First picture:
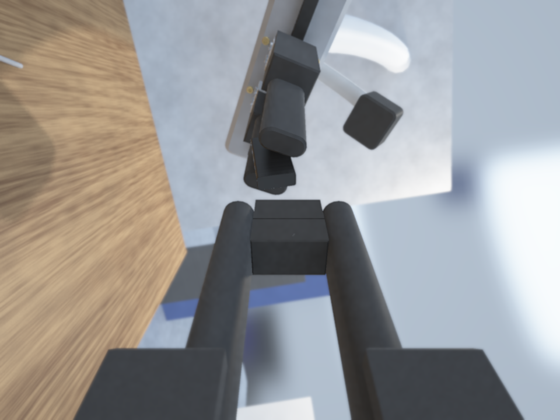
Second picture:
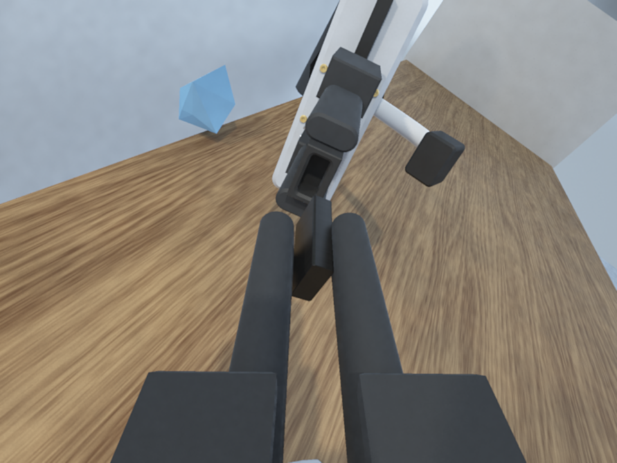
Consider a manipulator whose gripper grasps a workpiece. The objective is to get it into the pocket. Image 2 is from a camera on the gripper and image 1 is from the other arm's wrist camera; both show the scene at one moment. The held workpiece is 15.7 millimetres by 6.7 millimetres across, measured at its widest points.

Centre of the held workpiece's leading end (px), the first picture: [276, 181]
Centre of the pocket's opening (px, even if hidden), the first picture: [287, 215]
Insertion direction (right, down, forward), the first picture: [0.00, 0.52, -0.85]
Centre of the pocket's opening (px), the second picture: [313, 178]
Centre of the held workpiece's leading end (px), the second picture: [313, 214]
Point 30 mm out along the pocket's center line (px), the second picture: [298, 217]
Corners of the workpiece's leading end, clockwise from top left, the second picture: [314, 194], [332, 201], [312, 232], [295, 226]
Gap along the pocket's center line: 17.8 mm
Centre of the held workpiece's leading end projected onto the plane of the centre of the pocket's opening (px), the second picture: [319, 191]
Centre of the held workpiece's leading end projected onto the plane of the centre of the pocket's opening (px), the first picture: [276, 204]

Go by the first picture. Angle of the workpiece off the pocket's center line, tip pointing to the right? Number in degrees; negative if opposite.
8.3

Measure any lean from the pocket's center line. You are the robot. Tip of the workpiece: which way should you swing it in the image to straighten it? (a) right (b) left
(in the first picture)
b

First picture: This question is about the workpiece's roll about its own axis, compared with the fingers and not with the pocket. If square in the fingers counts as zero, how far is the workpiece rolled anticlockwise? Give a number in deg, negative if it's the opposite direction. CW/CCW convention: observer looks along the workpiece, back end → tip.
-23.4

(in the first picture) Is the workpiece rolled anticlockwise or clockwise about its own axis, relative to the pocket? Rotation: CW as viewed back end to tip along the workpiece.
Clockwise

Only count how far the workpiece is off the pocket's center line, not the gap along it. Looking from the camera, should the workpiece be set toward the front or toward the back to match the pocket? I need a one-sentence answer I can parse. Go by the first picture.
It should be set toward the back.

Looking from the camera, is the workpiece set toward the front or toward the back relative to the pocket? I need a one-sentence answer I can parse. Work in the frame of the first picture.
It is set toward the front.

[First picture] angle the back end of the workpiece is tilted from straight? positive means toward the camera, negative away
+11.4°

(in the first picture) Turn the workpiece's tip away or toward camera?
toward

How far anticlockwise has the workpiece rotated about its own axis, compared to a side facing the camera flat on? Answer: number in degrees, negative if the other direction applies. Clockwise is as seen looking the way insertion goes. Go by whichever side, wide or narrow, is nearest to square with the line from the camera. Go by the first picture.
7.3

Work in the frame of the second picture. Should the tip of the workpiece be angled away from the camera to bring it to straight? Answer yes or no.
yes

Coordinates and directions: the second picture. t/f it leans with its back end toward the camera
false
